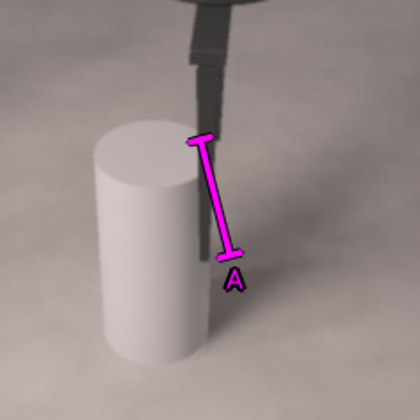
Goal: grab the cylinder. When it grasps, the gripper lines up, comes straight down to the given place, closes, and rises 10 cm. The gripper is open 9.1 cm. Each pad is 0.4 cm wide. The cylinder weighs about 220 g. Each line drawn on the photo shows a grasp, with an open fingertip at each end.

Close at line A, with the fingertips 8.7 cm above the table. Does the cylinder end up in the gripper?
No
